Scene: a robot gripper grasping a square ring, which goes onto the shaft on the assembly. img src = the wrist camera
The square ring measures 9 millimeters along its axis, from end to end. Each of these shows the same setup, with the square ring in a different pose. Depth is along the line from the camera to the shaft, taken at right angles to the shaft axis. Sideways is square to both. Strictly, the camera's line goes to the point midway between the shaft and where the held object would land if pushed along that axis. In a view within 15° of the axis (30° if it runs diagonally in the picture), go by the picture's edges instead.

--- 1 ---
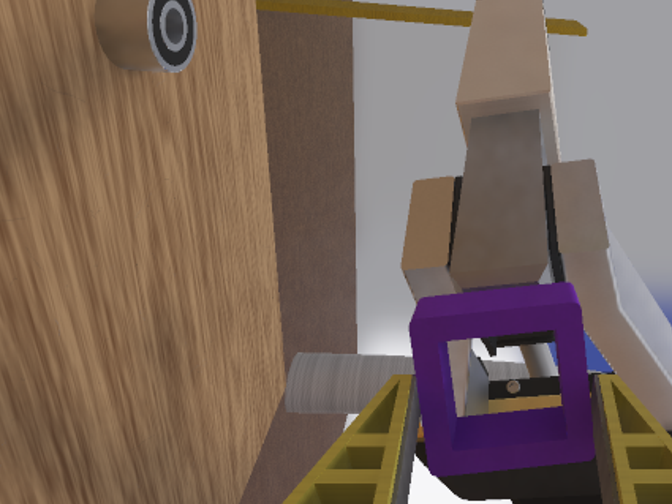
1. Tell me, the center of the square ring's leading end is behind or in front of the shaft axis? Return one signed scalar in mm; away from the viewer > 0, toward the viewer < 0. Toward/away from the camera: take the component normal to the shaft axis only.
+5.0

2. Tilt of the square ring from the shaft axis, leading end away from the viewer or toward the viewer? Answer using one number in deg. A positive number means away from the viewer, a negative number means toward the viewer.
+27.6

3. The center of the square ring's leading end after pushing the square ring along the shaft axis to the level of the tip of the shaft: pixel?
(504, 327)

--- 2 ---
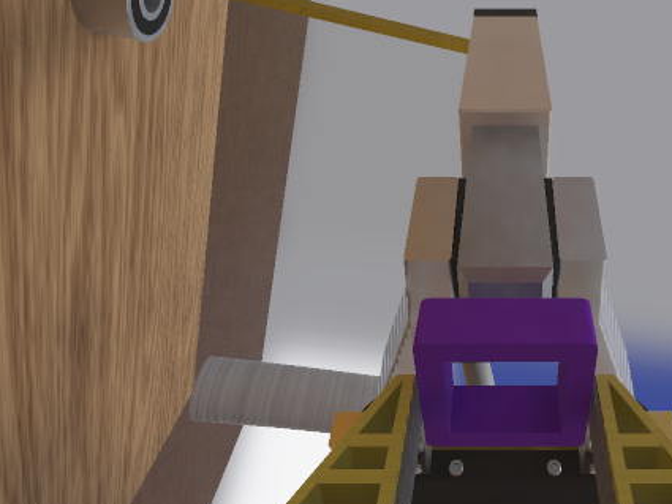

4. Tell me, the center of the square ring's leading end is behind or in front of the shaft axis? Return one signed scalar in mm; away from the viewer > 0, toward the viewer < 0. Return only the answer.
0.0

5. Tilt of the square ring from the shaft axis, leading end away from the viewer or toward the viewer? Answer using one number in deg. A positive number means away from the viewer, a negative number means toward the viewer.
0.0

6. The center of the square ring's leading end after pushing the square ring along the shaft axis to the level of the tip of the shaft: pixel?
(505, 308)

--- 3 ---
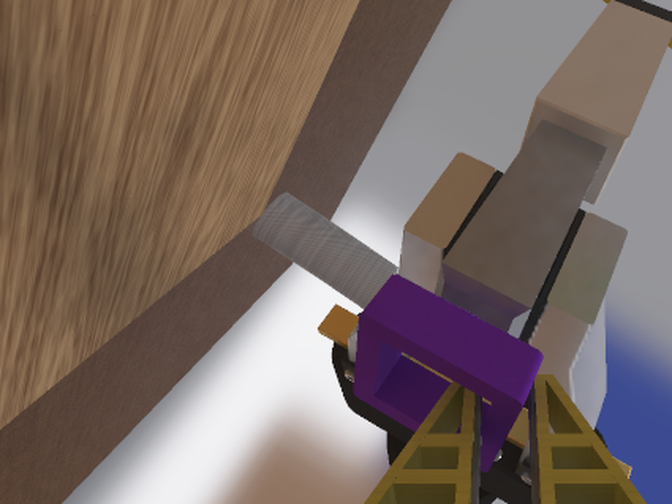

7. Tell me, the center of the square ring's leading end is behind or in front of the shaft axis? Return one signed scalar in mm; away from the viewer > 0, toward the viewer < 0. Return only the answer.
+0.2

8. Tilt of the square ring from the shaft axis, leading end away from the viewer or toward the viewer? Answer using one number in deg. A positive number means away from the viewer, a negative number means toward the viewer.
0.0

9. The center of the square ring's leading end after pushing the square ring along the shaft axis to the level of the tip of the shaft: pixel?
(471, 322)

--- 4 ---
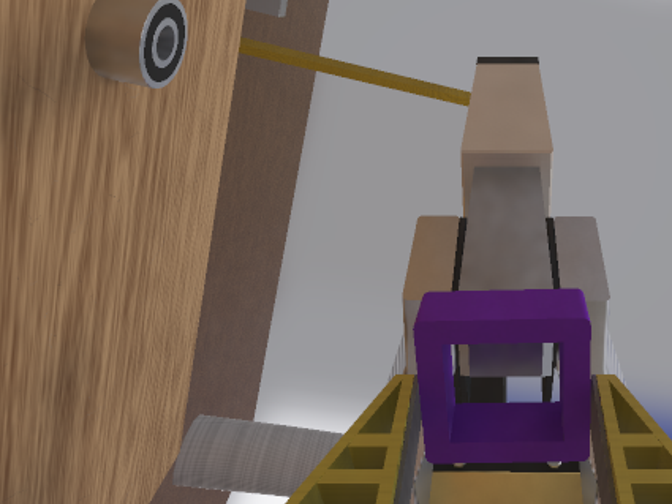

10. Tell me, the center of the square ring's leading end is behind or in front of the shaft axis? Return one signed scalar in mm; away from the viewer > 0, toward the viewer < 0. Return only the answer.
-1.8

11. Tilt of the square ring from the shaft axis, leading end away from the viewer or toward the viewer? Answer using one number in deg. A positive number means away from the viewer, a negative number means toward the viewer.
+10.1

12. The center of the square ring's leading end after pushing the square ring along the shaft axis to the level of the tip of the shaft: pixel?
(505, 343)

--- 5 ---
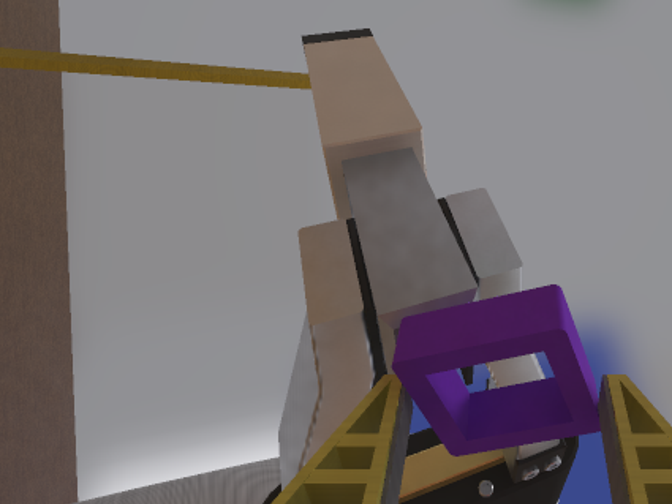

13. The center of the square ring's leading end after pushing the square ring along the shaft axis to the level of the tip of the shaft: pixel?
(490, 326)

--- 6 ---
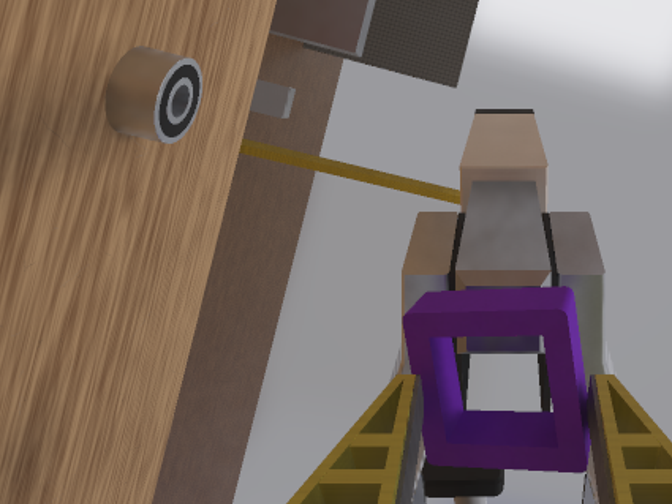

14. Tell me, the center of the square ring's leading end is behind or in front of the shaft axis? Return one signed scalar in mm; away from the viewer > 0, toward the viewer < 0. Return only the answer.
+4.7

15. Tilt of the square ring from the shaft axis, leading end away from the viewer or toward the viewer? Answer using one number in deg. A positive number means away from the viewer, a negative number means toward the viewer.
+5.4

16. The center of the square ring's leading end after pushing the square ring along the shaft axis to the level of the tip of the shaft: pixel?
(505, 342)

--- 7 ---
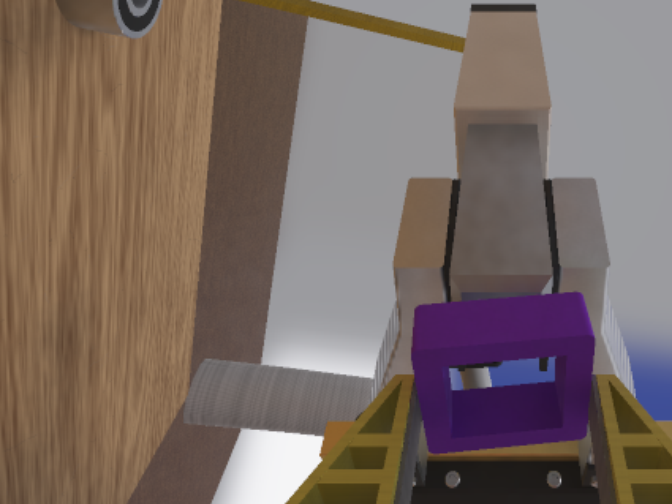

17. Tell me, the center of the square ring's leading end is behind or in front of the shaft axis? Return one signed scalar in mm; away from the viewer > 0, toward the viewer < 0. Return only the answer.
+3.7

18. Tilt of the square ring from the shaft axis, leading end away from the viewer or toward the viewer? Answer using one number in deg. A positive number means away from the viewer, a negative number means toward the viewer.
+0.6

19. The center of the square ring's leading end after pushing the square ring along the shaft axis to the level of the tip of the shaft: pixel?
(502, 333)

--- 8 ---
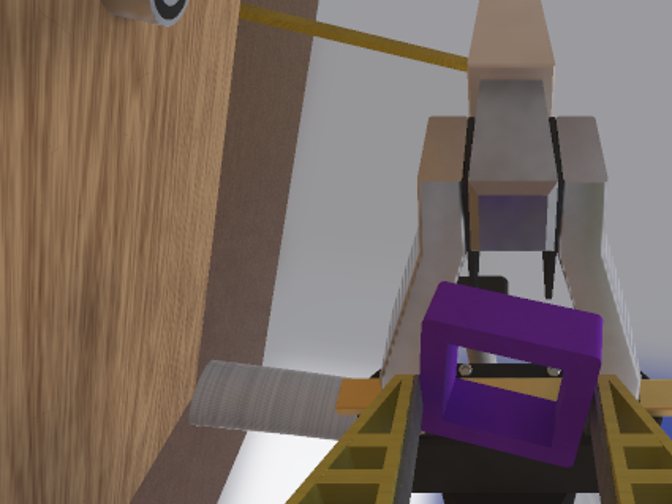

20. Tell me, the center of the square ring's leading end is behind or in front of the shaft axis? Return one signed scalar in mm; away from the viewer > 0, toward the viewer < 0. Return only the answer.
+10.8

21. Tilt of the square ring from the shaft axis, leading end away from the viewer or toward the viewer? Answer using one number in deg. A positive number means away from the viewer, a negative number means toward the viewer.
+1.9

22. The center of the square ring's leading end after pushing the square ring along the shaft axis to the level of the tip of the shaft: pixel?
(510, 265)
